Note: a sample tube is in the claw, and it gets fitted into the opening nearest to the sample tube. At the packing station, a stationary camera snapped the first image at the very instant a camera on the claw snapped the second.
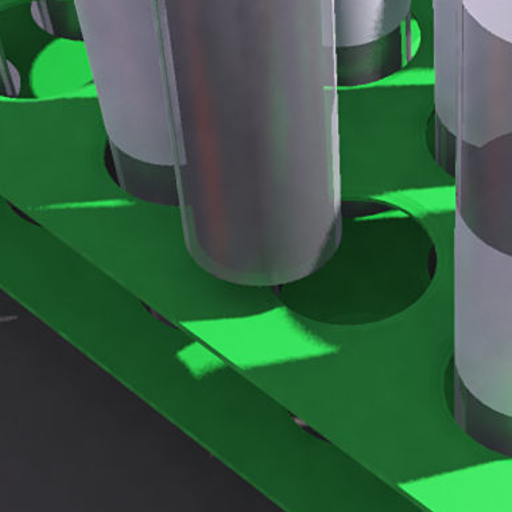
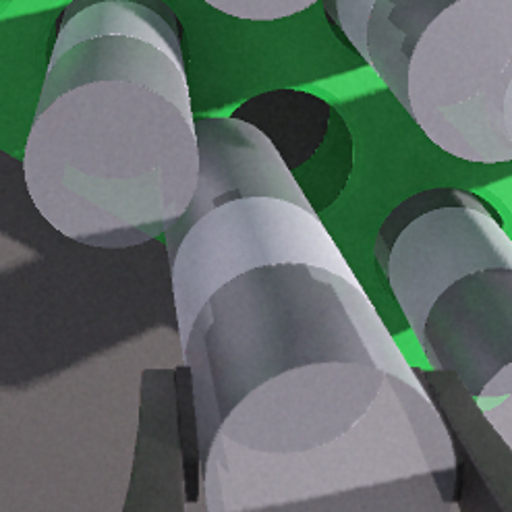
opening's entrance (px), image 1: (350, 255)
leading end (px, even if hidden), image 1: (263, 235)
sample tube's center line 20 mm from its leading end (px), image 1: (255, 134)
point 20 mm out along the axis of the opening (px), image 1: (343, 163)
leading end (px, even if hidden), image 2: (219, 177)
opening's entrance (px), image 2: (284, 158)
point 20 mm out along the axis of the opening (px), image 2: (296, 189)
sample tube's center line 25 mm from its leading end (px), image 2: (231, 209)
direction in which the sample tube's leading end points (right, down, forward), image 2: [-0.04, -0.22, 0.98]
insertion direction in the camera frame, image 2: [-0.03, -0.29, 0.96]
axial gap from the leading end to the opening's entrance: 4.7 mm
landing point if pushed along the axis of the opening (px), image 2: (218, 170)
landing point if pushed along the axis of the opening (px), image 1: (266, 256)
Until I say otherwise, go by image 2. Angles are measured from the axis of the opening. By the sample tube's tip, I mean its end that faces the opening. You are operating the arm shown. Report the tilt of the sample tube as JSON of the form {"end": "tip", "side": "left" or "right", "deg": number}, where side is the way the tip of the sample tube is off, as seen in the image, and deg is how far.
{"end": "tip", "side": "left", "deg": 2}
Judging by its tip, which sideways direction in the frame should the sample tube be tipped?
Right
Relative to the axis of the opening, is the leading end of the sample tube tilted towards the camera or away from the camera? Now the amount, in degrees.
away, 4°
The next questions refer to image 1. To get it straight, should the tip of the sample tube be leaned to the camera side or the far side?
Lean it 4° to the far side.
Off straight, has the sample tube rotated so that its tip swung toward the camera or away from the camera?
Toward the camera
